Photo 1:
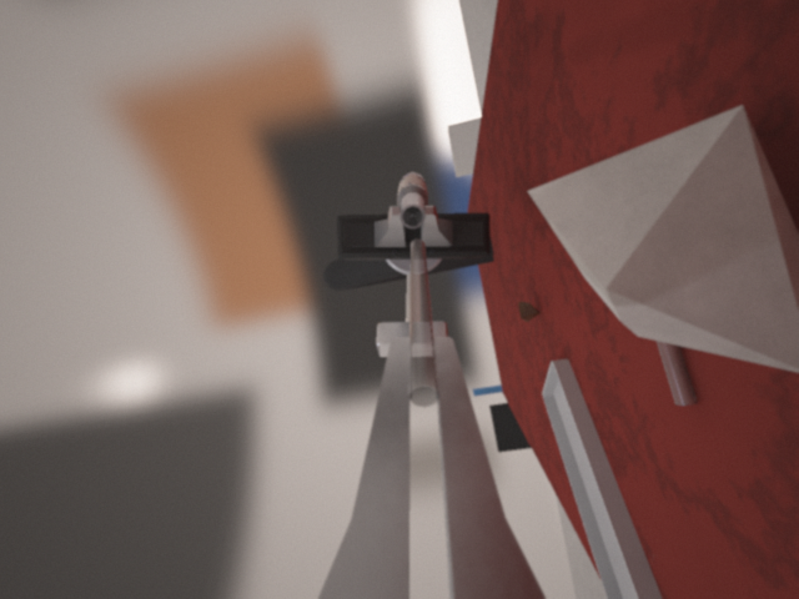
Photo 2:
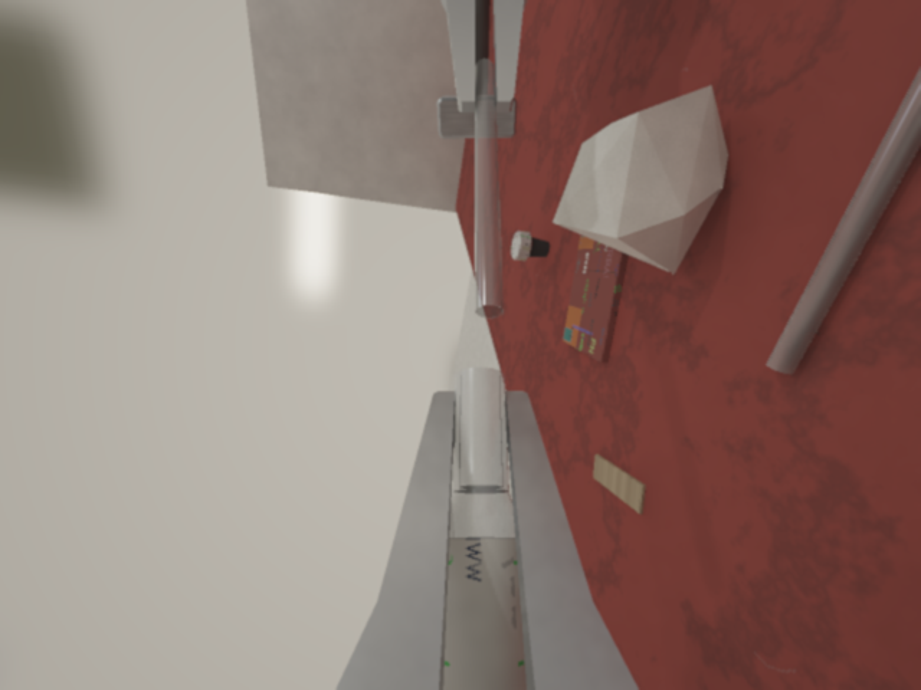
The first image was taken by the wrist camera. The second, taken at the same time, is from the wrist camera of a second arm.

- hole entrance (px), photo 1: (412, 216)
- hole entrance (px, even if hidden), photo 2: (480, 376)
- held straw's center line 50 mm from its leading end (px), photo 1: (419, 288)
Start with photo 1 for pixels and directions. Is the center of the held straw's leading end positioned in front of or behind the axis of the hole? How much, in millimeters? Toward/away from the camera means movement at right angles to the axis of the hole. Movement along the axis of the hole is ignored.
behind, 12.1 mm
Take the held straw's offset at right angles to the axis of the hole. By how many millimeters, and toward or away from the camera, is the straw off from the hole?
12.1 mm away from the camera.
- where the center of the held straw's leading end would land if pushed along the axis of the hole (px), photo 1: (417, 237)
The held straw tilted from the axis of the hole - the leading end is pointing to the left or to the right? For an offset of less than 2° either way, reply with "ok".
ok
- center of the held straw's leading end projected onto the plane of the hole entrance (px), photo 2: (490, 359)
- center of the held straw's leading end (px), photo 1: (417, 245)
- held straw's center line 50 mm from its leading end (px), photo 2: (486, 179)
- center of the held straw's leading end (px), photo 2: (489, 311)
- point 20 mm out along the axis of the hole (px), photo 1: (412, 226)
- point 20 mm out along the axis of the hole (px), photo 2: (479, 316)
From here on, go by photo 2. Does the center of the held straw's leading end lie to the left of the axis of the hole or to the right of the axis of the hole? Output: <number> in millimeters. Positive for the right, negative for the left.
3.0
